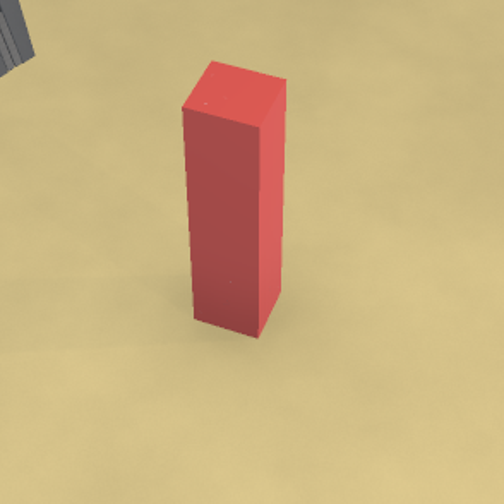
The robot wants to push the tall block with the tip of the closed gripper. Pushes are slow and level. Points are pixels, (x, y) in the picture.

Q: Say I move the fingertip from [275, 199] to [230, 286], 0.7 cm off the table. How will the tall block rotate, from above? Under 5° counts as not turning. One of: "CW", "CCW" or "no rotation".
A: CCW
